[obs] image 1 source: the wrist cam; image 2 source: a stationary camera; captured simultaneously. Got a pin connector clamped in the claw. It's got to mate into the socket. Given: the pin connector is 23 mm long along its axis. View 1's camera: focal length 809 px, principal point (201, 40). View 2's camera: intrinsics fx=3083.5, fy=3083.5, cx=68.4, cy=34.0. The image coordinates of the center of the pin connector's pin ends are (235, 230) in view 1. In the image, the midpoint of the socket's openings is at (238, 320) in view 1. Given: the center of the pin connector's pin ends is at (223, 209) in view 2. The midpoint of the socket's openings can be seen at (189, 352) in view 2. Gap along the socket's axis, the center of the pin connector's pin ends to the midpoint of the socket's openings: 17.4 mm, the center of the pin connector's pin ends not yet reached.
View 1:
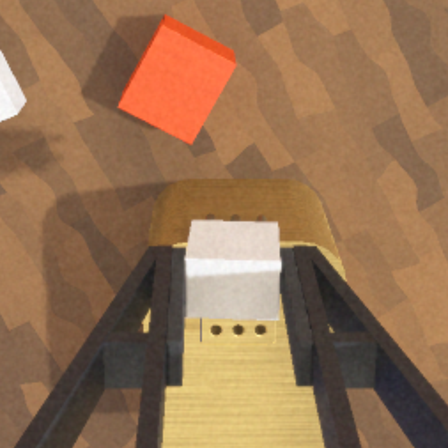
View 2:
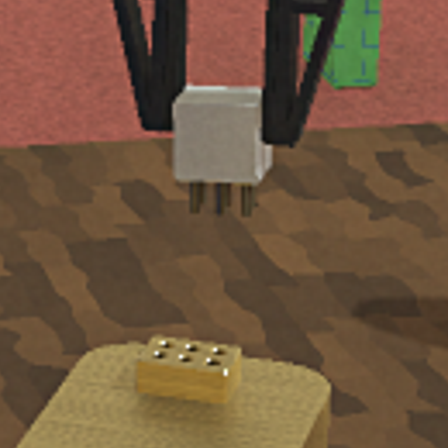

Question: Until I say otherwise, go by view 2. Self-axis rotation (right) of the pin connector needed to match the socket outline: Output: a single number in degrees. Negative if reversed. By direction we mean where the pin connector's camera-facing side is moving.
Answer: 0
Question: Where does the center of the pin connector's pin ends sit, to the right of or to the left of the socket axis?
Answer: Right
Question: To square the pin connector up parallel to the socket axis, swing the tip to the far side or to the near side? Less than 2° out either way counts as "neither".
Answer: neither
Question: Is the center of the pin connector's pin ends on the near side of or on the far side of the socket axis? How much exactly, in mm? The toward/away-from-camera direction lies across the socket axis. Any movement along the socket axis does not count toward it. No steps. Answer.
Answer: 30.3 mm to the far side
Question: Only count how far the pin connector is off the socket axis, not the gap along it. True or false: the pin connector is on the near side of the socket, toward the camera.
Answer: False
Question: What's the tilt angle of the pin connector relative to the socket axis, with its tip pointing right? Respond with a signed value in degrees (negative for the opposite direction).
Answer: 4
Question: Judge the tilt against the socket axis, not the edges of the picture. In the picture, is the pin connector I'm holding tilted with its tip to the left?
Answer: No
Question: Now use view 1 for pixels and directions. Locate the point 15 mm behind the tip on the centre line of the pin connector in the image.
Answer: (233, 267)
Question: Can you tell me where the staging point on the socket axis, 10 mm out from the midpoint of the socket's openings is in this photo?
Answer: (240, 346)
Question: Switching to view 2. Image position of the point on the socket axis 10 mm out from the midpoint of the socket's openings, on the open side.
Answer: (191, 302)
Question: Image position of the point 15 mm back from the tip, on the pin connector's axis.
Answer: (222, 135)
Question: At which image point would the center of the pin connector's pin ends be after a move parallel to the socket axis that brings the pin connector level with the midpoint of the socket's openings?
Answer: (220, 292)
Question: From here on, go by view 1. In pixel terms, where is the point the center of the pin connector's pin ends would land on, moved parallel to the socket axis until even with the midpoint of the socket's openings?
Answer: (232, 195)
